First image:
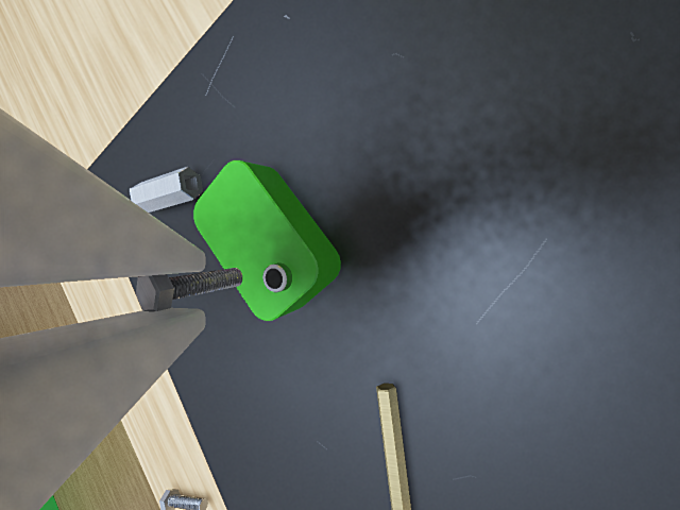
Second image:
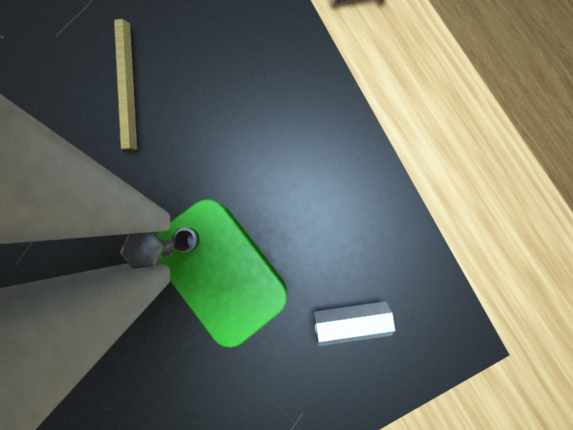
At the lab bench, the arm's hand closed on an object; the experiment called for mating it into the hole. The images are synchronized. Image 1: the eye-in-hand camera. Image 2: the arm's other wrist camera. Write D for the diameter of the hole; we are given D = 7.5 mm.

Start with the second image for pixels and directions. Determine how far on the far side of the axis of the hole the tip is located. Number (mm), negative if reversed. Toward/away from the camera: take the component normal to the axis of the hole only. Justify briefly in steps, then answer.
The second image: tip at [165, 248], hole at [184, 239]
The first image: tip at [236, 276], hole at [273, 278]
Let g be the gap along the axis, d the offset away from the second image's camera, and s the offset downward in the second image
s ≈ 3.5 mm
In the second image it looks 5.7 mm out along the axis: 0.3 g + 0.95 d - 0.04 s = 5.7
In the first image it looks 10.6 mm out along the axis: 0.6 g - 0.77 d - 0.2 s = 10.6
Solving: g = 19.0 mm, d = 0.1 mm
Final answer: +0.1
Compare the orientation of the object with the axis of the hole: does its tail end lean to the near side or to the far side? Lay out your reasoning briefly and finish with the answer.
Tip at [165, 248]
20 mm back along its center line: [149, 249]
If it were straight, that would be at [139, 249]
The difference has a component of 9.8 px to the near side
At about 3.54 px/mm, that's 9.8 / 3.54 = 2.8 mm
Its tail end leans asin(2.8 / 20) = 8° that way, so its tip points to the far side
Final answer: near side
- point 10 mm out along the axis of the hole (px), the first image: [255, 283]
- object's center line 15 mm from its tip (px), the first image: [192, 284]
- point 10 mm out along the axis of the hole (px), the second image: [175, 238]
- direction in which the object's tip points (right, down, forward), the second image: [-0.15, 0.09, 0.98]
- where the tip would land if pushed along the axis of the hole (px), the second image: [183, 248]
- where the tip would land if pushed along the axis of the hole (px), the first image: [273, 268]
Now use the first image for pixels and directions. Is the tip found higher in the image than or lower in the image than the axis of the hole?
higher
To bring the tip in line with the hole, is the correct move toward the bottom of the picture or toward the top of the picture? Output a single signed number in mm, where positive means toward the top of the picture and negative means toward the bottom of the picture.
-3.4
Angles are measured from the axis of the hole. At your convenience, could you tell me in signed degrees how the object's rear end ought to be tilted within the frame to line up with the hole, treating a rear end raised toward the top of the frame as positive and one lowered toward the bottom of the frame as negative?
-2°
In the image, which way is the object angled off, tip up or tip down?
Tip down
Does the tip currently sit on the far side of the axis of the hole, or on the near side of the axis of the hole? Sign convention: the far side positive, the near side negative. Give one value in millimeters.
-0.9
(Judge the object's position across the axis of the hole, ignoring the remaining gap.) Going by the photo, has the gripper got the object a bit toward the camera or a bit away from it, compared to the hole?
A bit toward the camera, 0.9 mm.
